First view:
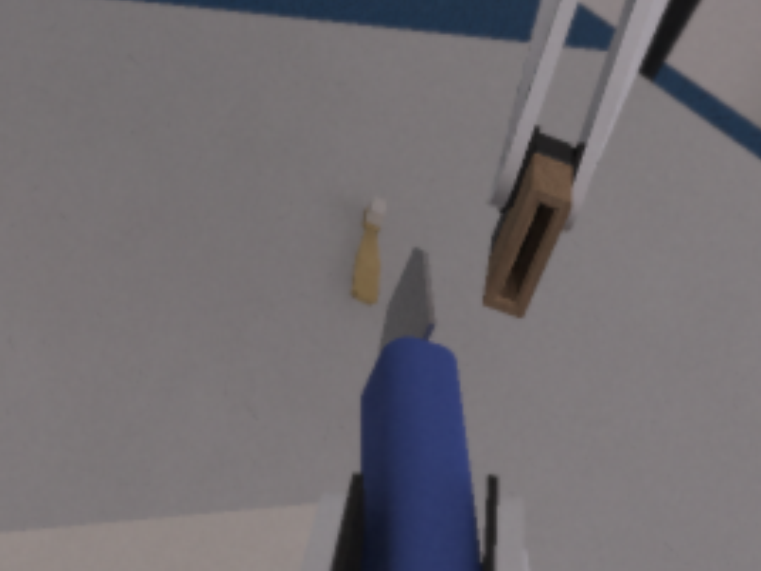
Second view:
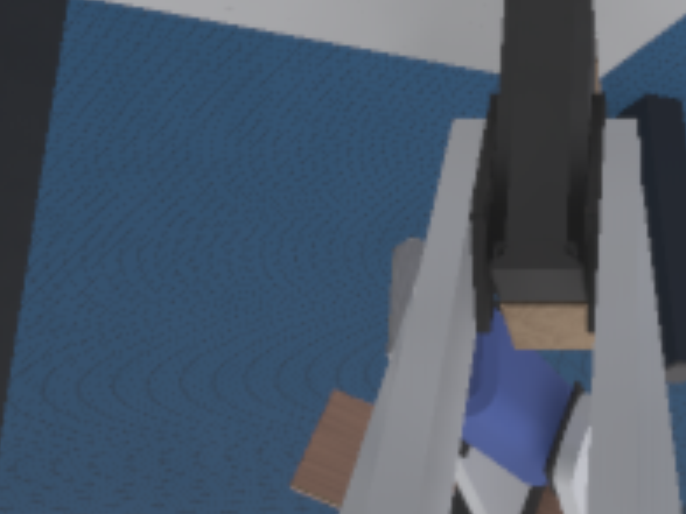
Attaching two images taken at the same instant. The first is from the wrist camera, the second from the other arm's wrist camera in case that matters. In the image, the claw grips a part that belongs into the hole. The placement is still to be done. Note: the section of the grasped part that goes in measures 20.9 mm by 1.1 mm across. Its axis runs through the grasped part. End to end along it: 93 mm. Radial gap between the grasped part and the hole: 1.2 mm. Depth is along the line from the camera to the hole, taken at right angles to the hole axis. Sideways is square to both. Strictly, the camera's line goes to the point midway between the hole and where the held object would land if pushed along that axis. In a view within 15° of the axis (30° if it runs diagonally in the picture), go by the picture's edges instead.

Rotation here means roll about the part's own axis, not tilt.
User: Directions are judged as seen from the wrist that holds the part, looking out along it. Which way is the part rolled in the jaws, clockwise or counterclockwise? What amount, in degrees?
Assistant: 22.4° clockwise
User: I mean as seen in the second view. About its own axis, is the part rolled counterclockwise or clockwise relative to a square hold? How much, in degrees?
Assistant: 22.4° counterclockwise
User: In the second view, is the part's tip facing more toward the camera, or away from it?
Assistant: toward
